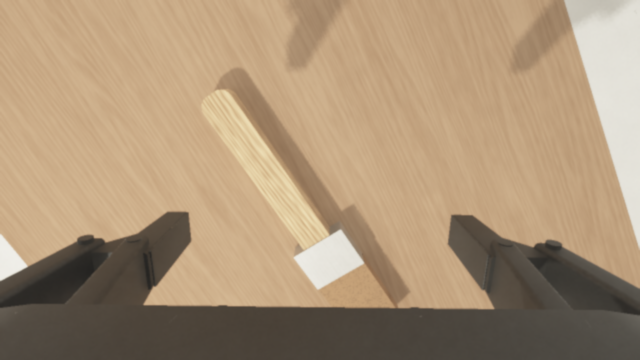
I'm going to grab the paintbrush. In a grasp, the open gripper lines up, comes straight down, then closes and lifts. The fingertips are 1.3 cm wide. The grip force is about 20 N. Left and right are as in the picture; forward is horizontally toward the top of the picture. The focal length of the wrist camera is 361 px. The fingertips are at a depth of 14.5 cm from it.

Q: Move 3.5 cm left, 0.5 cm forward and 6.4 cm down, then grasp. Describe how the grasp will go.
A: It's held firmly, and lifts cleanly.

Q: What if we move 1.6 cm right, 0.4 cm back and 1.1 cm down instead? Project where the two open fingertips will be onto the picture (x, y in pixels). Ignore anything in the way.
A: [236, 225] and [475, 228]

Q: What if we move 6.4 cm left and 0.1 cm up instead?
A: [30, 227] and [290, 229]
